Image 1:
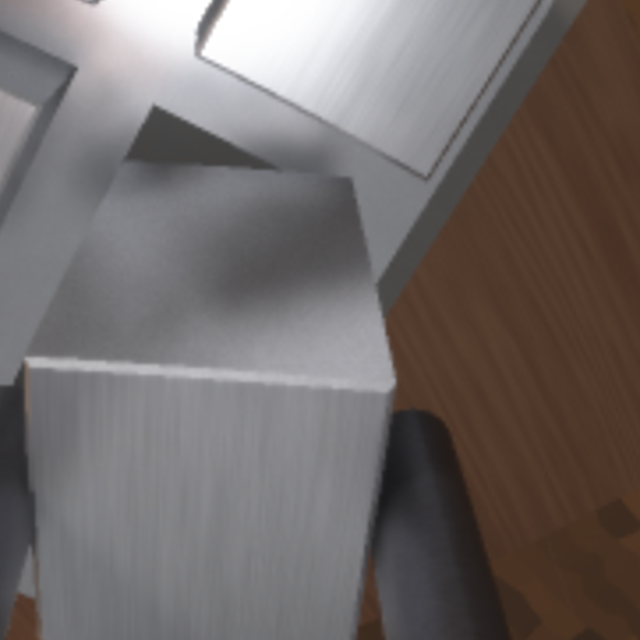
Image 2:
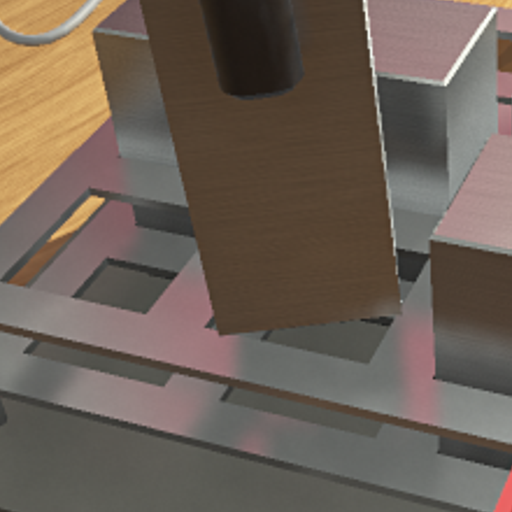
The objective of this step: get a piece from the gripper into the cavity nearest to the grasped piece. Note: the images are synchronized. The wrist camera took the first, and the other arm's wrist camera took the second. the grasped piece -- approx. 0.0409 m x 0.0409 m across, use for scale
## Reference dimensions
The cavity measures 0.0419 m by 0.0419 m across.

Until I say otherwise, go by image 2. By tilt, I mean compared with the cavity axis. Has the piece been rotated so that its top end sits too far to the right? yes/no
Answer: no
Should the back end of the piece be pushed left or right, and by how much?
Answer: Right, 2°
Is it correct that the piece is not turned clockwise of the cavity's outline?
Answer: Yes
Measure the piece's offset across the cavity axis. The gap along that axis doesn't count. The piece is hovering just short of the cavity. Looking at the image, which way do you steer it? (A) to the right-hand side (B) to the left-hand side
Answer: A
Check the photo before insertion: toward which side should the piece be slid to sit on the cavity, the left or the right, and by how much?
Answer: The right, 1.9 mm
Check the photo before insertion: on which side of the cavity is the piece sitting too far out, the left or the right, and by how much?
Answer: The left, 1.9 mm
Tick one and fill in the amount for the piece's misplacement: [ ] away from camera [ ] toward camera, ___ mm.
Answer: Toward camera, 5.6 mm
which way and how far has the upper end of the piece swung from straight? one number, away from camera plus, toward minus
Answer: +4°
